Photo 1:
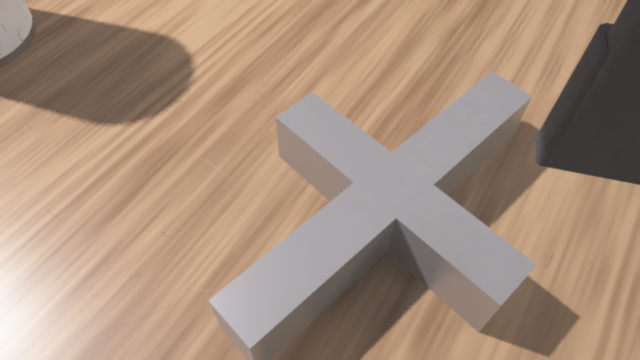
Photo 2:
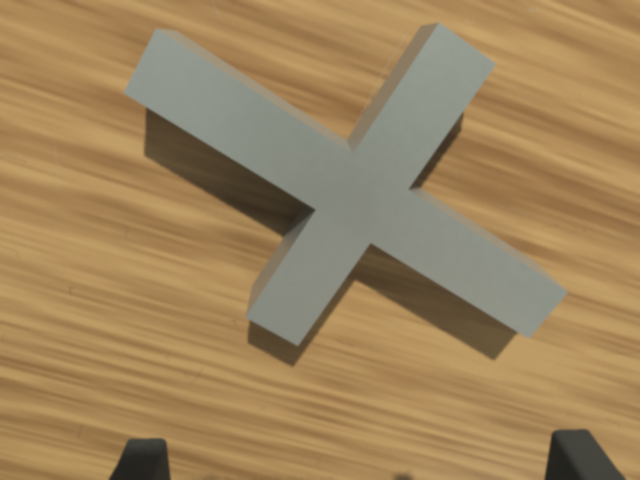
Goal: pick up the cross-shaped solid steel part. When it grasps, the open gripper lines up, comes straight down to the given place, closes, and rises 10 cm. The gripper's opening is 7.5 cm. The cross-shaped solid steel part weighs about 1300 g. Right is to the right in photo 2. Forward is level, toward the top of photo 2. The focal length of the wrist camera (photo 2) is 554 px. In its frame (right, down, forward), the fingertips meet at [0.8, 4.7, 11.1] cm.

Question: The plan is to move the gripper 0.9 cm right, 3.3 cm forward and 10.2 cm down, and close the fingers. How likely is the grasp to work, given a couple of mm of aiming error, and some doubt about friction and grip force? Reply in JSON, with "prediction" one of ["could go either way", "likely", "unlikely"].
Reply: {"prediction": "likely"}
